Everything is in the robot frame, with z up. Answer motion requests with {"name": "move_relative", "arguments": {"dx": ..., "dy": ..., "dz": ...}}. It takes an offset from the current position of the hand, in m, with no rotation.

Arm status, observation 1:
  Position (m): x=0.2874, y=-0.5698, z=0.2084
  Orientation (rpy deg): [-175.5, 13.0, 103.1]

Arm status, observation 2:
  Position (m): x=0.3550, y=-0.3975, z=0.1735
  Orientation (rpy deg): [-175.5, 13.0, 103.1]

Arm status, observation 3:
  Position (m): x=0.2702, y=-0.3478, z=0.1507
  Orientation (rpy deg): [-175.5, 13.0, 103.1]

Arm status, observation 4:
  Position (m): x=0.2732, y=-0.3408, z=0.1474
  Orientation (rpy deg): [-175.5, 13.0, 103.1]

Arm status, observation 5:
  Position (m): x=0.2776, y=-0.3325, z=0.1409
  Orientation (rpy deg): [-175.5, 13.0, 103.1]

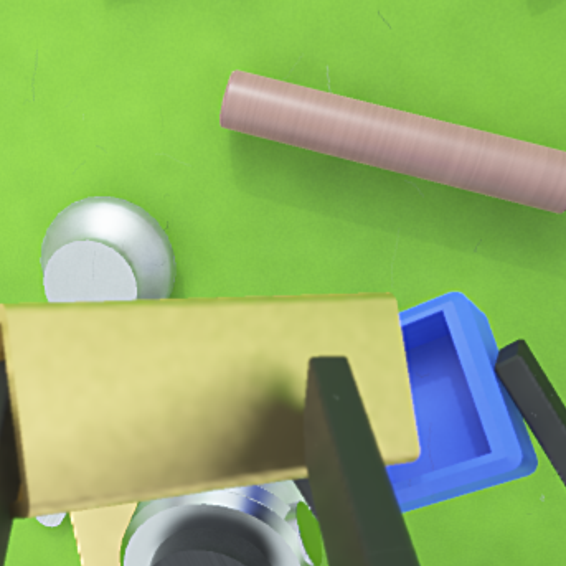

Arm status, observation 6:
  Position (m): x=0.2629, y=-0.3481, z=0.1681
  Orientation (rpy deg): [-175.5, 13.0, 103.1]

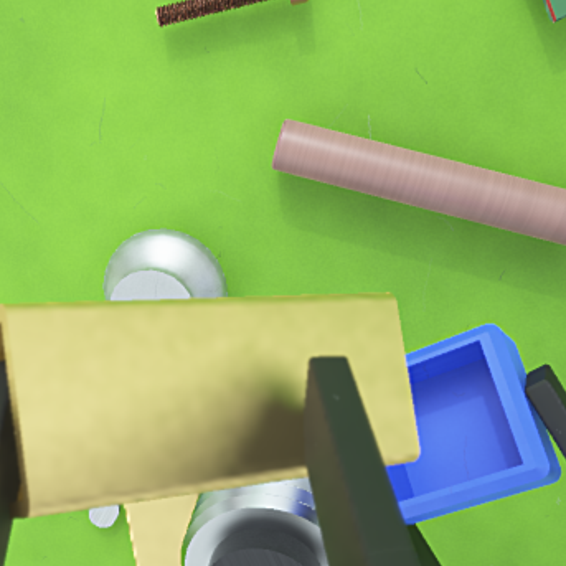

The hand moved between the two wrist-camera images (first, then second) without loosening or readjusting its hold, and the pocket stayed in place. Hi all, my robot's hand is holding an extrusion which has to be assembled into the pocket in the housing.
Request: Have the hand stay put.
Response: {"name": "move_relative", "arguments": {"dx": 0.0000, "dy": 0.0000, "dz": 0.0000}}
